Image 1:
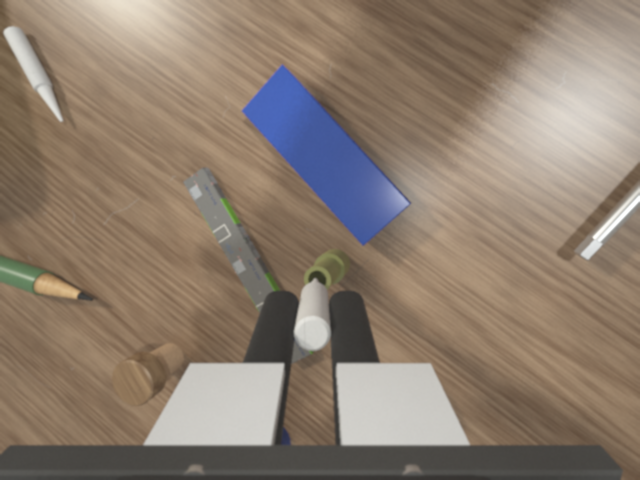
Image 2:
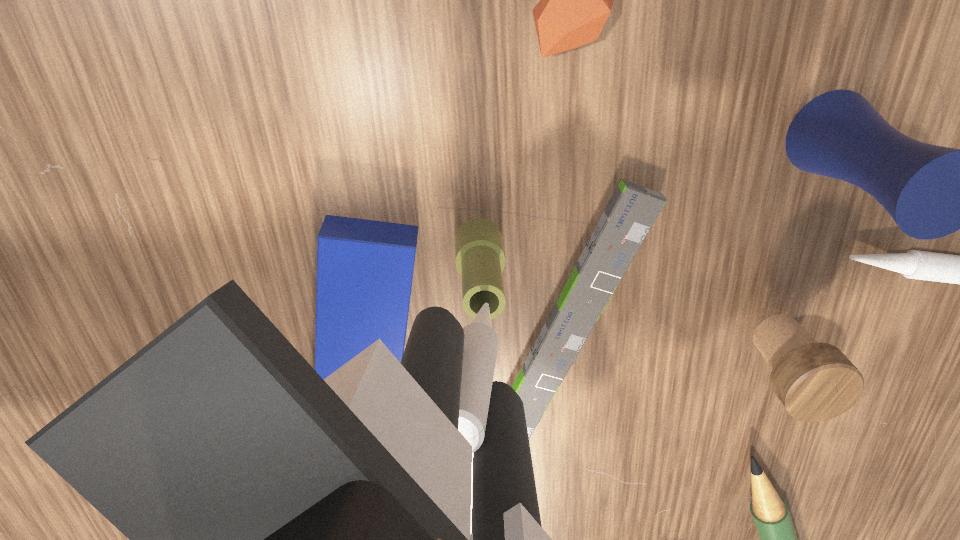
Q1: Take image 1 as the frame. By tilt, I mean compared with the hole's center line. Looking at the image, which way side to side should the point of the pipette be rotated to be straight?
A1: Right
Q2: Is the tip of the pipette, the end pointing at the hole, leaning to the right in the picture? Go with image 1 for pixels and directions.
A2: No
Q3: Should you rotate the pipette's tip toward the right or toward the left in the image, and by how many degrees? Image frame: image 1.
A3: Toward the right, 14.0°
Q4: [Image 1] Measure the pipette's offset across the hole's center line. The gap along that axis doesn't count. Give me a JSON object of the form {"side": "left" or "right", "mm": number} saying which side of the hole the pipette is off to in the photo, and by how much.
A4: {"side": "left", "mm": 0.8}
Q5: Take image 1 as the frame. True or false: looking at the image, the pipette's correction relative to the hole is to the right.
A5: True
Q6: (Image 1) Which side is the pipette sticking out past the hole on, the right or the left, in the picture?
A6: left
